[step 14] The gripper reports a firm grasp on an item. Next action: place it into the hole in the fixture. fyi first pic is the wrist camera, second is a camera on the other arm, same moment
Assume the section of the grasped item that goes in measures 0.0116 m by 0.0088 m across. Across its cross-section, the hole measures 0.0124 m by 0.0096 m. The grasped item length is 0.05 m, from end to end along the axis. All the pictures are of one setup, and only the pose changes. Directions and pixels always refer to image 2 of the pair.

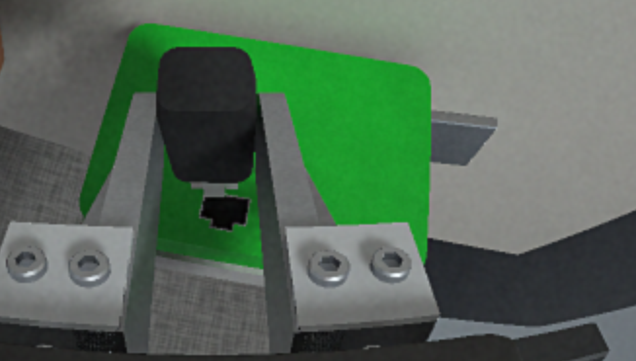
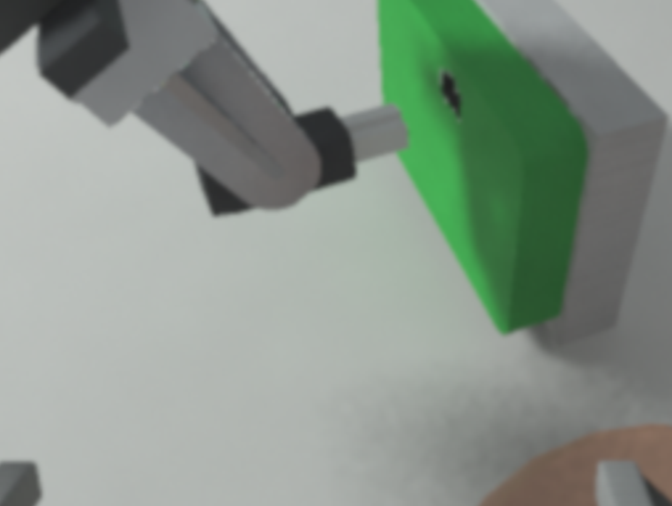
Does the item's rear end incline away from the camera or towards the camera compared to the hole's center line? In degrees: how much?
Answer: towards, 2°

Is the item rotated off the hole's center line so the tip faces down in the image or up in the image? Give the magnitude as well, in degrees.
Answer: up, 1°

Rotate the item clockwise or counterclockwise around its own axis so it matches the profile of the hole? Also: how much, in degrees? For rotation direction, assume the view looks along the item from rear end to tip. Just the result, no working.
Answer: clockwise, 9°

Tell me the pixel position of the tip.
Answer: (399, 126)

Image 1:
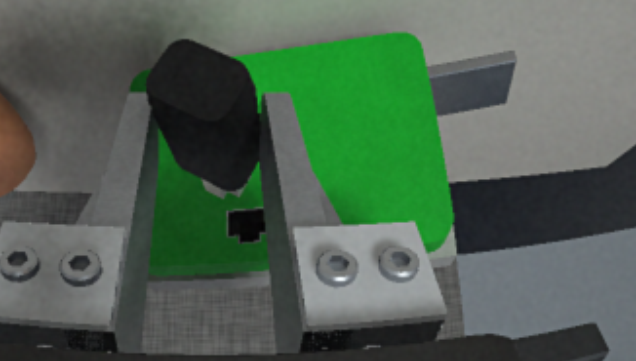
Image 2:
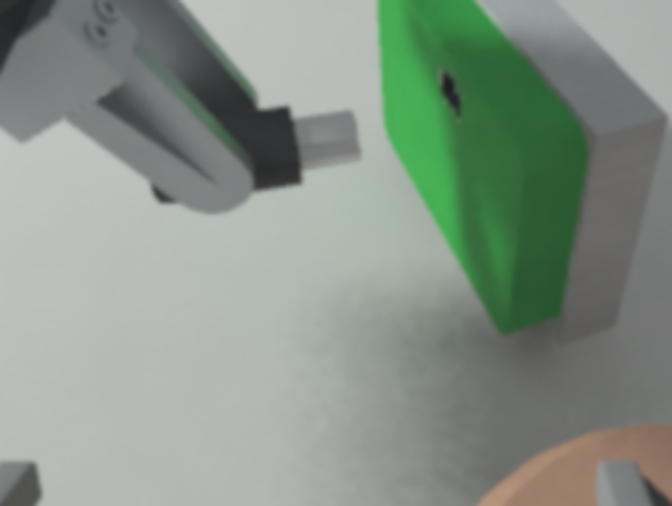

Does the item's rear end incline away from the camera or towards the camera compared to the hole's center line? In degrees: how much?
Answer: away, 7°

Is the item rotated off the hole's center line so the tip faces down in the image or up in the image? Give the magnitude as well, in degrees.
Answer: down, 5°

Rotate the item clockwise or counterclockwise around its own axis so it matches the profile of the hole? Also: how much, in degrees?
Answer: counterclockwise, 30°

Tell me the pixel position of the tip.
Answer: (356, 135)

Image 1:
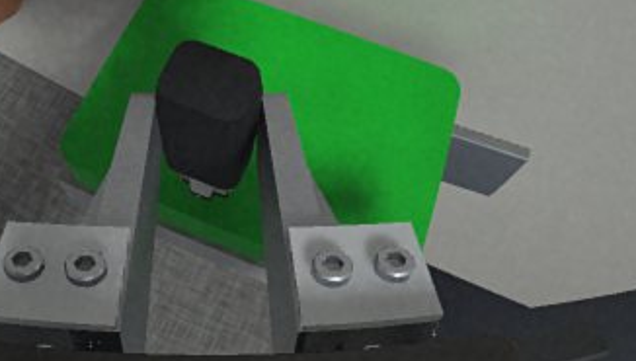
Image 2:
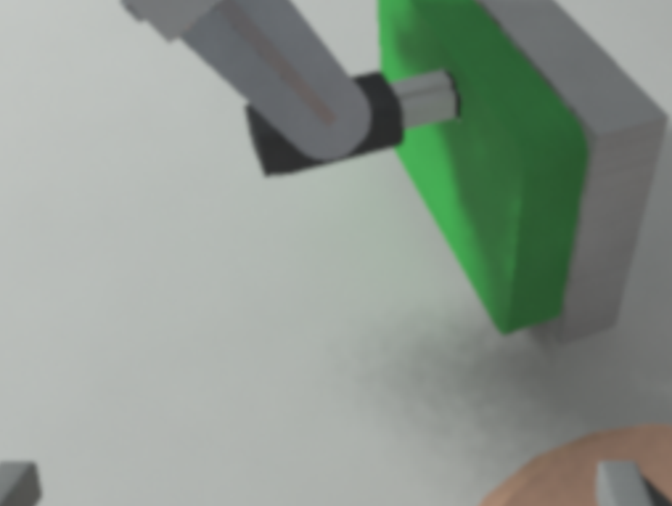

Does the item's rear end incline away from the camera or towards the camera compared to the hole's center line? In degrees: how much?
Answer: 0°

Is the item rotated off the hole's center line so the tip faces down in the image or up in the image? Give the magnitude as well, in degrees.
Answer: 0°

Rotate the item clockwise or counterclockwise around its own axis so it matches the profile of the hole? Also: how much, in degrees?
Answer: 0°

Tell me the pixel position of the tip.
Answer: (447, 93)
